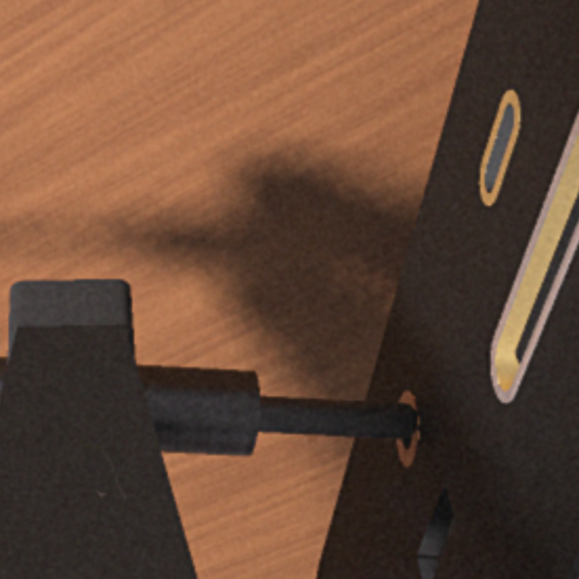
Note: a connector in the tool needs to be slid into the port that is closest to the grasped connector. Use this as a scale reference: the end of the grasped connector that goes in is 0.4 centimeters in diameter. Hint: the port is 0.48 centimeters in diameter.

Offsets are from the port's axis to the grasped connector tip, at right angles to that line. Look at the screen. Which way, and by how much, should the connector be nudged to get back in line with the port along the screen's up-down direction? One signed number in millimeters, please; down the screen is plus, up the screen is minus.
+0.7 mm
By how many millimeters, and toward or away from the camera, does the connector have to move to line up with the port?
3.0 mm away from the camera.
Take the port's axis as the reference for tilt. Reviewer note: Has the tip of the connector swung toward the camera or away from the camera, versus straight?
The tip has swung 3° away from the camera.
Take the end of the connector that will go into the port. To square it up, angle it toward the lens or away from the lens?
Toward the lens
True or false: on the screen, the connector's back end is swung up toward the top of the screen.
True
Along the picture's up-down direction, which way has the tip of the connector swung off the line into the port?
Downward
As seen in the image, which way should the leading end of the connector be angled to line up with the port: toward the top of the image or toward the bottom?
top
